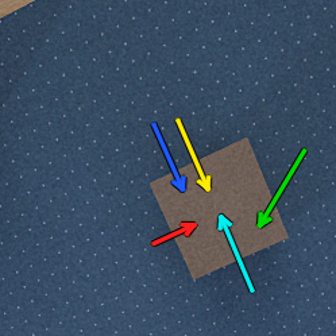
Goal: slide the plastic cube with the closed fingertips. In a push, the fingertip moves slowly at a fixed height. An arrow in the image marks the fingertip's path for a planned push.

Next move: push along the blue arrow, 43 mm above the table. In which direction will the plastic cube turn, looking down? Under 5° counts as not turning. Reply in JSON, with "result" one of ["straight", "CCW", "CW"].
{"result": "CCW"}
